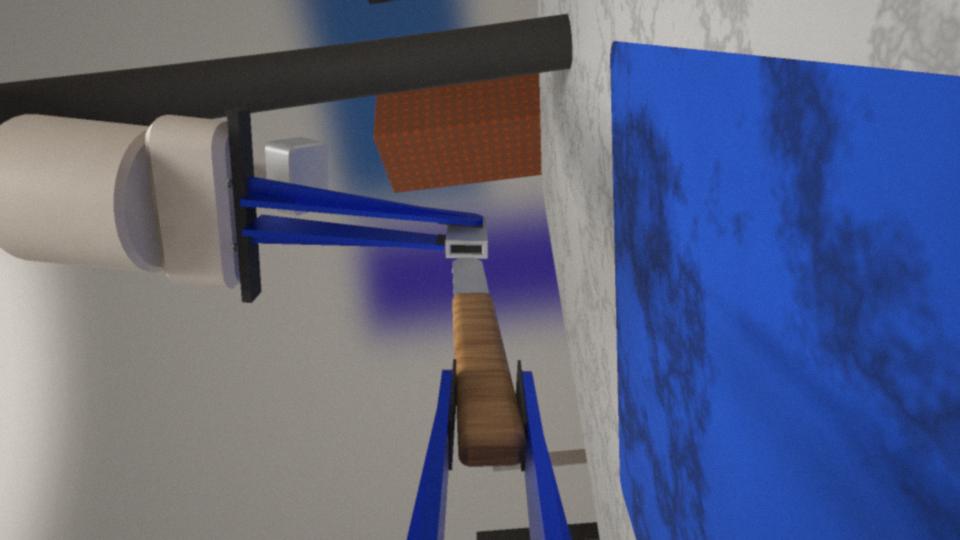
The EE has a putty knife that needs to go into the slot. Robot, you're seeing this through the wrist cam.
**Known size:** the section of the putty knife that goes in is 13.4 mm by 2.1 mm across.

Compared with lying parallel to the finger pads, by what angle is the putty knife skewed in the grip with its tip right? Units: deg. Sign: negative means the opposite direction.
-4
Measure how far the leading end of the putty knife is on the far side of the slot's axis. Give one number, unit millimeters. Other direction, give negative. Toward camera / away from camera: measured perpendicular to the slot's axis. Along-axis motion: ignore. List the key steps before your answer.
Tip at (466, 258), slot at (466, 249)
Gap along the axis ≈ 11.1 mm
Pushed straight in, it lands at (466, 250)
Its miss has a component of 0.6 px away from the camera
Scale that way ≈ 1.92 px/mm
Offset = 0.6 / 1.92 = 0.3 mm
So: +0.3
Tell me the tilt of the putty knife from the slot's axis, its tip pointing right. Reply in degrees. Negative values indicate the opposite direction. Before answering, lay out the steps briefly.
Tip at (466, 258)
50 mm back along its center line: (471, 297)
If it were straight, that would be at (465, 307)
The difference has a component of 5.9 px right
At about 2.64 px/mm, that's 5.9 / 2.64 = 2.2 mm
Its tail end leans asin(2.2 / 50) = 3° that way, so its tip points left
So: -3
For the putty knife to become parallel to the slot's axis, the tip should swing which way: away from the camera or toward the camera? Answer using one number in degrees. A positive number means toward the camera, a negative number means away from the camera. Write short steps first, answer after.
If it were straight, the putty knife would be seen about 22° from end-on
It's seen about 17° from end-on
Its tail end leans 22 - 17 = 5° toward the camera, so its tip points away from the camera
So: +5
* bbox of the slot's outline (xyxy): [450, 245, 482, 253]
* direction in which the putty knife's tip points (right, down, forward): [-0.06, -0.31, 0.95]
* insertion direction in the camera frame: [-0.02, -0.39, 0.92]
